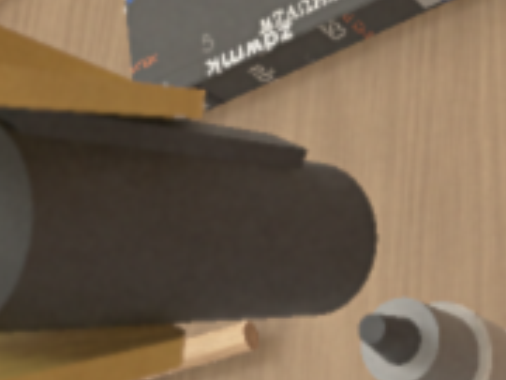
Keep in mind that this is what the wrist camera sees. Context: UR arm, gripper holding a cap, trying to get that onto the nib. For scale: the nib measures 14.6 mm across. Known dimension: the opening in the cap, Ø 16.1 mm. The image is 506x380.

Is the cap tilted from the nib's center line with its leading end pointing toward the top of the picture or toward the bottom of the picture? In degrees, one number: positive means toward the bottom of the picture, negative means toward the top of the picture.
-13.8
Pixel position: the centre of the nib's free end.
[371, 328]
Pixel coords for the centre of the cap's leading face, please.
[313, 238]
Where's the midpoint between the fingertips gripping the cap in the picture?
[156, 216]
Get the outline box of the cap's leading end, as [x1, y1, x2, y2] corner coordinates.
[253, 162, 378, 315]
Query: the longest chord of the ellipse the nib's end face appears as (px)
31
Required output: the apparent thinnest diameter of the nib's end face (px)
26
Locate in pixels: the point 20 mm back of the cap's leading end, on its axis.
[215, 234]
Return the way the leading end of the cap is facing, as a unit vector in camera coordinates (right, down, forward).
[0.54, 0.16, 0.83]
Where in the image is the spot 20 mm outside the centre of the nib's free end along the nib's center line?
[301, 297]
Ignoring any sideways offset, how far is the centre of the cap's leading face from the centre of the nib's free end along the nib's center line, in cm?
2.48 cm
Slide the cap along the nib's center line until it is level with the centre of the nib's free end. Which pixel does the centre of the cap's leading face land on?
[398, 283]
